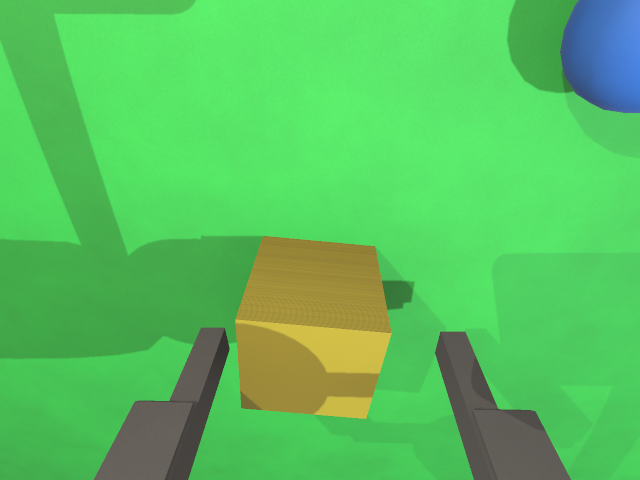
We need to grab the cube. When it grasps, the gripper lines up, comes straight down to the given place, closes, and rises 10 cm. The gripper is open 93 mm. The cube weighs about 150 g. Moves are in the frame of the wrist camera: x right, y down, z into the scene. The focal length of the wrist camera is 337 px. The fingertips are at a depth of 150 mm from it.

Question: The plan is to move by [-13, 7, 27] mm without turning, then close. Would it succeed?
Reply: Yes
